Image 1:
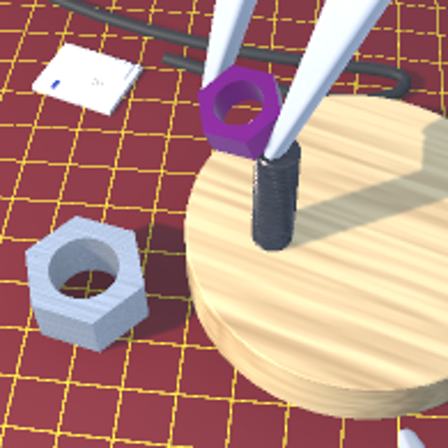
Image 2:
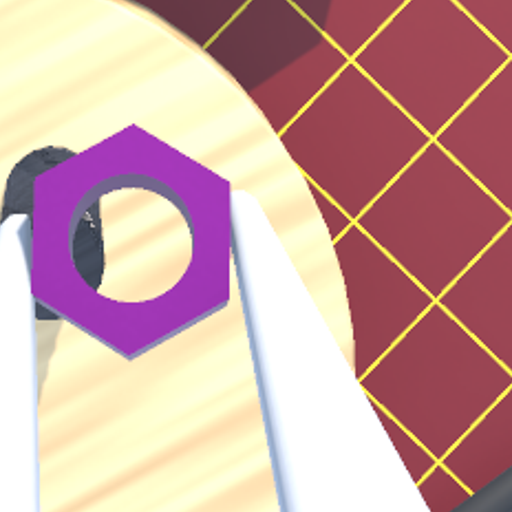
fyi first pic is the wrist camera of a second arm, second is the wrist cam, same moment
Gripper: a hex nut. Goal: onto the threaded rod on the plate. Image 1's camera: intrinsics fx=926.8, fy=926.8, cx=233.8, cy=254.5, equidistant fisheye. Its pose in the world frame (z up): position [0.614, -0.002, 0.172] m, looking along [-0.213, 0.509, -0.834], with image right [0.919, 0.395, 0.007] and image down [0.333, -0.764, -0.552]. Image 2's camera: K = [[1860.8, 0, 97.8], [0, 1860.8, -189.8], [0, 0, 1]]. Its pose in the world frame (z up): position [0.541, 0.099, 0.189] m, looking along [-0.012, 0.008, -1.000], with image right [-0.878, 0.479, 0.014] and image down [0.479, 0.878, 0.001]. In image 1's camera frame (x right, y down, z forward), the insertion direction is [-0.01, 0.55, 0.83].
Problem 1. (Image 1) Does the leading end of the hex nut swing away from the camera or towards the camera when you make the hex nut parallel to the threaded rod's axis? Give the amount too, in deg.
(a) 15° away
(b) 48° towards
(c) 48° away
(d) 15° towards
d
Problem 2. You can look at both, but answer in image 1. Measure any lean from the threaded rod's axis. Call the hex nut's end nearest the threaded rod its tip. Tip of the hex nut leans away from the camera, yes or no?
Yes
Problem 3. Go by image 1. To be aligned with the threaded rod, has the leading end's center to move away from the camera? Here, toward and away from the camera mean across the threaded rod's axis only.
no
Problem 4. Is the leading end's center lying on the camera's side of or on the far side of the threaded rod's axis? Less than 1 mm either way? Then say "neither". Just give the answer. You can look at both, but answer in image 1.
far side
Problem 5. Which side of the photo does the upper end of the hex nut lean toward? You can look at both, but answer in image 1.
The left.
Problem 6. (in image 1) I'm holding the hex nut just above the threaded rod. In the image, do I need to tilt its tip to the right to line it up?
No
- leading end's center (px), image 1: [247, 121]
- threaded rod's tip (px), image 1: [278, 149]
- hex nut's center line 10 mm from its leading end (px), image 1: [238, 103]
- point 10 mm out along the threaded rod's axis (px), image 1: [280, 123]
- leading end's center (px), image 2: [132, 248]
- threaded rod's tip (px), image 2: [48, 266]
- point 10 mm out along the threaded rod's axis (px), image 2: [47, 291]
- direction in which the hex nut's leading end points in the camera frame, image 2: [0.03, 0.33, 0.94]
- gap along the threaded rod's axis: 4.8 mm
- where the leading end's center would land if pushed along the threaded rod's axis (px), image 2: [130, 237]
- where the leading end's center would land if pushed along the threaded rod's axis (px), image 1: [247, 134]
